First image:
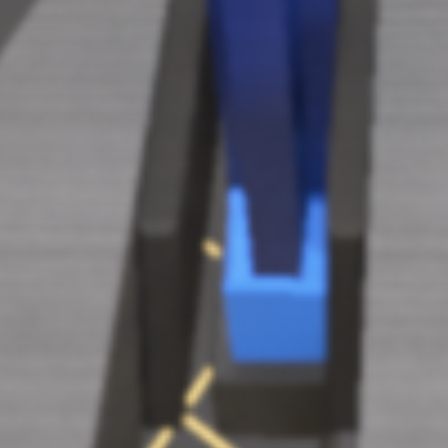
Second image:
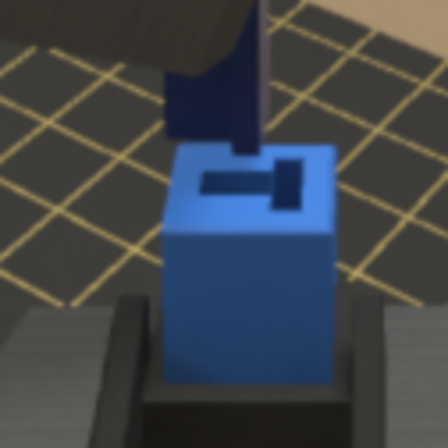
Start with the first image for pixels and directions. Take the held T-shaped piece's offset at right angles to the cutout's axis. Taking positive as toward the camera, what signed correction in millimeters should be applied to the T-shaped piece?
-2 mm

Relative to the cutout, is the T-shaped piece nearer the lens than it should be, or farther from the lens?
Nearer

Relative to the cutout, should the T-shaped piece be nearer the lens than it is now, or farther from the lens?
Farther

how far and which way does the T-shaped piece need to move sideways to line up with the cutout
3 mm right

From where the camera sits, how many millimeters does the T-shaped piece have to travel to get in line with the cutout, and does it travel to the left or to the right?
3 mm, to the right

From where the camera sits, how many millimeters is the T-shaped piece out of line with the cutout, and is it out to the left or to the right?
3 mm, to the left
